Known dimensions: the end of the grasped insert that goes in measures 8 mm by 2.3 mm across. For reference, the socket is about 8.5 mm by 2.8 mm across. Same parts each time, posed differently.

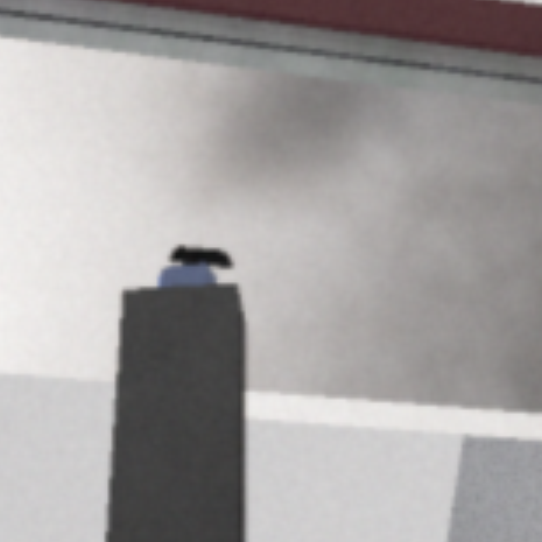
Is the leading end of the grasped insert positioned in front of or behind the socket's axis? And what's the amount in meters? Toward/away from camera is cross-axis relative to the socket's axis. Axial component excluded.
In front, 0.0057 m
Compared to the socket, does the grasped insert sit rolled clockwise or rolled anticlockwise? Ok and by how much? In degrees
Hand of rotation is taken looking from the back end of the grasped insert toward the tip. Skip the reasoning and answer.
Anticlockwise, 9 deg
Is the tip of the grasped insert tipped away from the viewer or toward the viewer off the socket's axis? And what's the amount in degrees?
Toward, 4 deg
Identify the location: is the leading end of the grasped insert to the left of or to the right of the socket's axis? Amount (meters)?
Left, 0.0018 m

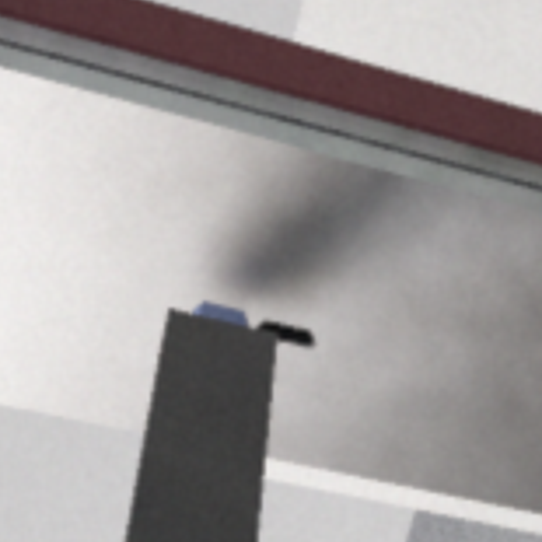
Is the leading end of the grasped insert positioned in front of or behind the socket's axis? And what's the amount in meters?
In front, 0.0040 m
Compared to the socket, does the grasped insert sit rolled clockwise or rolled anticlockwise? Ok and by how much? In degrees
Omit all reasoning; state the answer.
Clockwise, 3 deg
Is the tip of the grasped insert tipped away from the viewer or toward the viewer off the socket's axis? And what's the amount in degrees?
Away, 1 deg
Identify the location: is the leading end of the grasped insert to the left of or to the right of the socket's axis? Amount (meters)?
Left, 0.0091 m

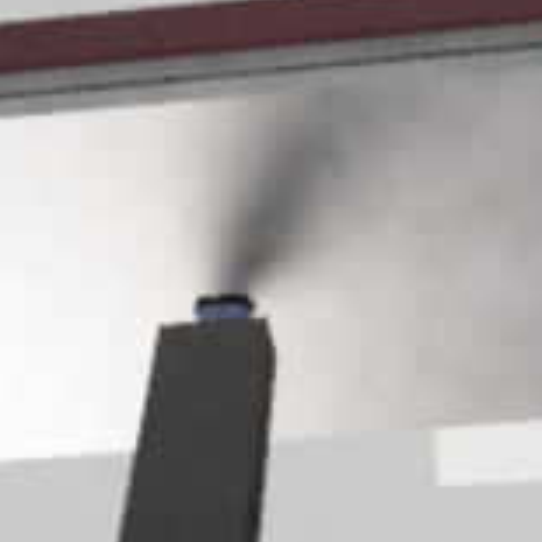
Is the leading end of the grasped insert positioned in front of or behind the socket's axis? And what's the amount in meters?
0.0000 m
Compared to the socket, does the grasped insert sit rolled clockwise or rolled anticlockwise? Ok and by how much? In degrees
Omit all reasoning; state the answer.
0 deg
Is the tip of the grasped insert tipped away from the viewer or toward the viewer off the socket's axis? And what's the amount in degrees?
0 deg
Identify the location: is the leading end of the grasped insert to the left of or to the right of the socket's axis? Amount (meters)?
0.0000 m

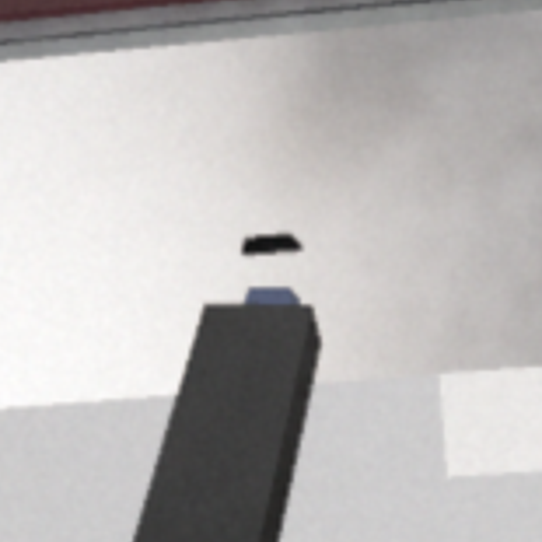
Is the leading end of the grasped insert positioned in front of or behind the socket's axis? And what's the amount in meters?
In front, 0.0029 m
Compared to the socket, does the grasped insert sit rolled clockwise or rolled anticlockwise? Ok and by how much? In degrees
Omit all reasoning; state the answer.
0 deg
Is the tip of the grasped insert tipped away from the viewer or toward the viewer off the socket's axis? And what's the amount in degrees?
Toward, 6 deg
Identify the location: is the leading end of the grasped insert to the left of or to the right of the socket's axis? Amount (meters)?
Right, 0.0009 m

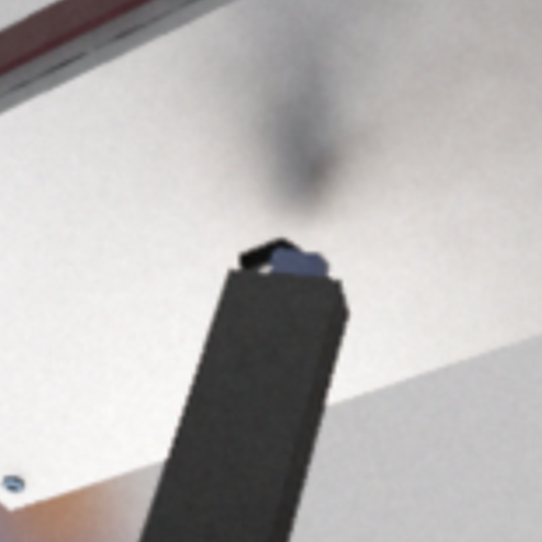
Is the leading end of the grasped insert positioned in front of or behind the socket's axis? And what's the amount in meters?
In front, 0.0031 m
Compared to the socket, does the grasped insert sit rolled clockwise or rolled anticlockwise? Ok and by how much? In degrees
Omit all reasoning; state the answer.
Clockwise, 19 deg
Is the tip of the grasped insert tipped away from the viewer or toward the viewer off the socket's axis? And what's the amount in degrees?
Toward, 14 deg
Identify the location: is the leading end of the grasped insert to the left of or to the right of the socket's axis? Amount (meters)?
Right, 0.0044 m
